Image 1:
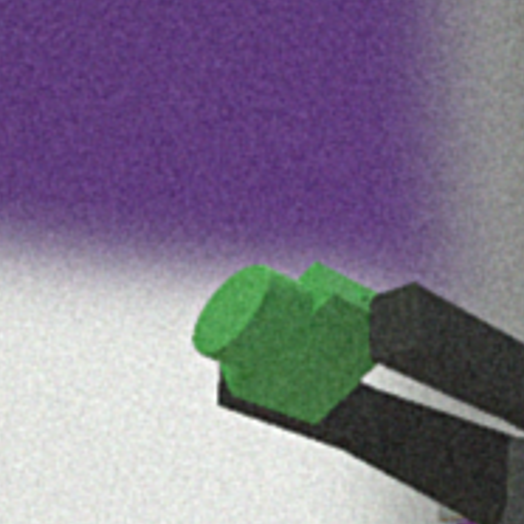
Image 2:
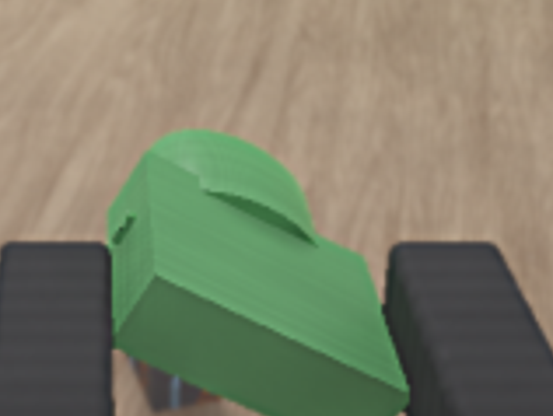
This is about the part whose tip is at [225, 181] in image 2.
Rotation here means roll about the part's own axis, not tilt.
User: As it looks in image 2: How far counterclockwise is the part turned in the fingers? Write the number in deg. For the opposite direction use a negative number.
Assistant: -29

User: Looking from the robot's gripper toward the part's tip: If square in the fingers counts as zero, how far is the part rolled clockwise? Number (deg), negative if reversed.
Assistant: 29

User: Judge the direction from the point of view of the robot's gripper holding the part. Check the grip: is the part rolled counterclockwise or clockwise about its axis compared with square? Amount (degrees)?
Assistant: Clockwise, 29 degrees

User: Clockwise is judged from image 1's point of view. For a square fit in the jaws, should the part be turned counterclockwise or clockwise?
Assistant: Clockwise
